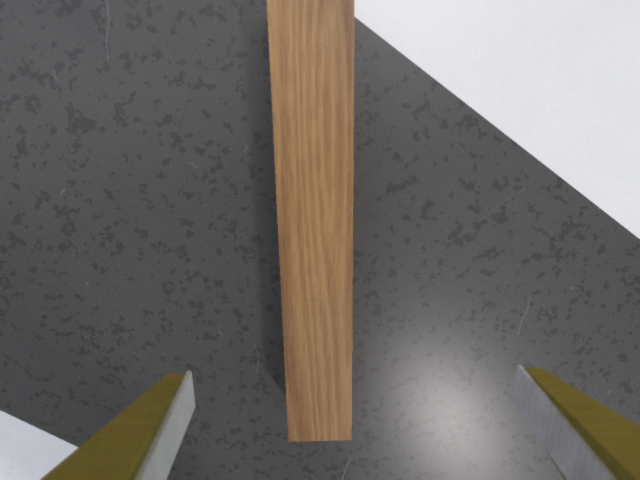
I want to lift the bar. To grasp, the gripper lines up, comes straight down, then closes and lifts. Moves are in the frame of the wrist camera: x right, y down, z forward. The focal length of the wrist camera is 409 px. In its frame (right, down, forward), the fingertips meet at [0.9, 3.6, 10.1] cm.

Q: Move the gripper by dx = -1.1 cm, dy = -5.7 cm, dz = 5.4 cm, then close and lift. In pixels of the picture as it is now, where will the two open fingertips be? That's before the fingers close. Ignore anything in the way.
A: [208, 184] and [416, 183]

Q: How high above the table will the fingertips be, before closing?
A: 1.9 cm

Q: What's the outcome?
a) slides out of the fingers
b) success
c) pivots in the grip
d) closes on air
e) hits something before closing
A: b
